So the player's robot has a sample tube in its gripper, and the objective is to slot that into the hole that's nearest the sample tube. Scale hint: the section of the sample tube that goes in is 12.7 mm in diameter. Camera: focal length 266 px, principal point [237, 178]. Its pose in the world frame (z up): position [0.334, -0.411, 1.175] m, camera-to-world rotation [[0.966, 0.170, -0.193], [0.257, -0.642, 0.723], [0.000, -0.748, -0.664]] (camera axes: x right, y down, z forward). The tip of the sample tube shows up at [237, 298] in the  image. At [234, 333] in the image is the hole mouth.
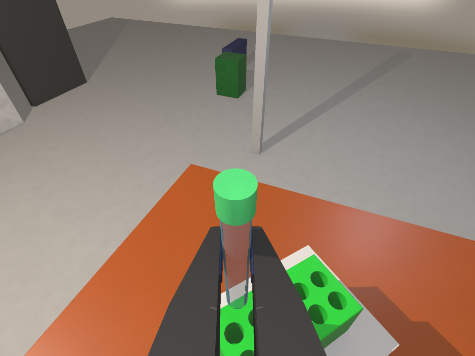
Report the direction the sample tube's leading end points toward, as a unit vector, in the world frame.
[-0.01, 0.05, -1.00]
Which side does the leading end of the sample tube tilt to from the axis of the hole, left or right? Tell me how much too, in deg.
0°
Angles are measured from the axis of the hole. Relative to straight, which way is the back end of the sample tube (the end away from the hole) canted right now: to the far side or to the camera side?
Camera side
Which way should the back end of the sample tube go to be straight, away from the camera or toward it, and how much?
Away from the camera, 3 degrees.
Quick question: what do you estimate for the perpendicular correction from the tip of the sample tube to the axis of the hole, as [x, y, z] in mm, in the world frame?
[-1.0, -4.3, 0.0]
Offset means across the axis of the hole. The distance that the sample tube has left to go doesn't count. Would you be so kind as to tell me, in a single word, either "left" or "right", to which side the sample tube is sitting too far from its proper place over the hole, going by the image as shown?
right
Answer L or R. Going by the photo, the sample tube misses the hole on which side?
R
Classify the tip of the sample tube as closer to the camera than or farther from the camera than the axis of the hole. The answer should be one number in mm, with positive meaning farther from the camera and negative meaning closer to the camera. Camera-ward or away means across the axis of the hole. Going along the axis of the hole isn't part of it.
3.9
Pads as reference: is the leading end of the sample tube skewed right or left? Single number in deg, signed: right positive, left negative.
0
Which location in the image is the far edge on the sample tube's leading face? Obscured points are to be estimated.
[236, 289]
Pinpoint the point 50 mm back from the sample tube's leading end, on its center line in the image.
[236, 255]
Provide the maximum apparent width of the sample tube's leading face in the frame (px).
19 px
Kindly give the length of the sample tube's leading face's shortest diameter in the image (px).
19 px
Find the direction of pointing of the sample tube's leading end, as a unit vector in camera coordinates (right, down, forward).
[0.01, 0.71, 0.70]
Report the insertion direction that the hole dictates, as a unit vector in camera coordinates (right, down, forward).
[0.00, 0.75, 0.66]
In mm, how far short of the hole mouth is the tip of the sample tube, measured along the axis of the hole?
45.4 mm
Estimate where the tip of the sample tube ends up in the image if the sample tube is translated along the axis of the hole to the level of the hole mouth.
[237, 327]
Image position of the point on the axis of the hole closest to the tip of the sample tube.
[233, 305]
